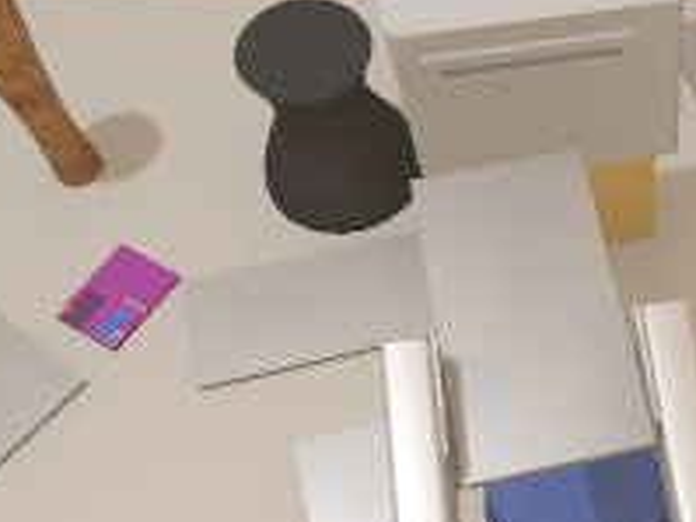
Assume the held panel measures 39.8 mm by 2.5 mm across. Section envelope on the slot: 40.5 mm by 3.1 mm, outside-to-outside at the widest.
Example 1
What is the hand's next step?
Swing the held panel's back end 3° left, pivoting on its tip. Shift the held panel 12 mm right and 20 mm towards the camera. Then guide it straight in.
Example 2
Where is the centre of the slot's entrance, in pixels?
(531, 64)
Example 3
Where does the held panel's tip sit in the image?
(495, 166)
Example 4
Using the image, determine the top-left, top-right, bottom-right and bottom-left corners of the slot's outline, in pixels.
(439, 71), (620, 47), (620, 56), (441, 81)
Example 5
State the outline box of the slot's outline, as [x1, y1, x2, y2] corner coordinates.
[439, 47, 620, 81]
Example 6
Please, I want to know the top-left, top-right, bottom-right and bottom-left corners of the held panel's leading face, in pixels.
(409, 179), (578, 147), (579, 154), (411, 186)
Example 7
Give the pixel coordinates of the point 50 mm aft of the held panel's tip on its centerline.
(536, 349)
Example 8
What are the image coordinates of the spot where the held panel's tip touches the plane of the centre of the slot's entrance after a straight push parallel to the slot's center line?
(489, 128)
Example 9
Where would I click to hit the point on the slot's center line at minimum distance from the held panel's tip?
(538, 103)
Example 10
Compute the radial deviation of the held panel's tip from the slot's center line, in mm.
24 mm
